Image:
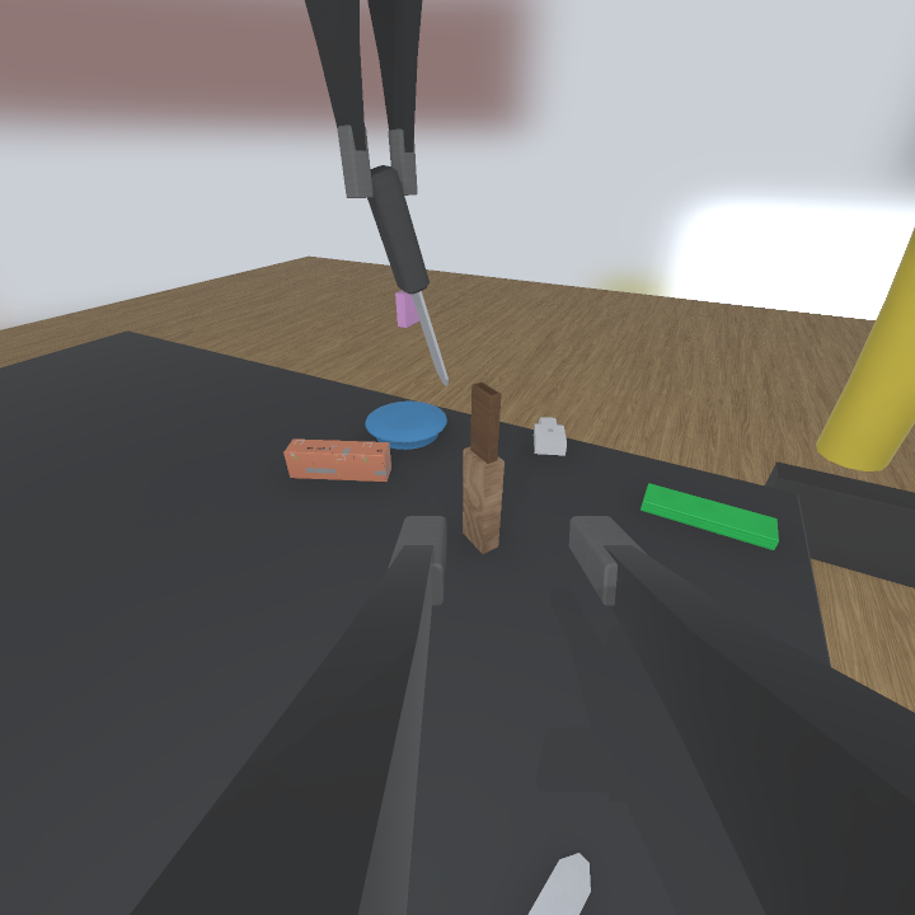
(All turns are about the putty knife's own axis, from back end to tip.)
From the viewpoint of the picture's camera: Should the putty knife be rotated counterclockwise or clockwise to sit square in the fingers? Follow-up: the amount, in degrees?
counterclockwise, 26°
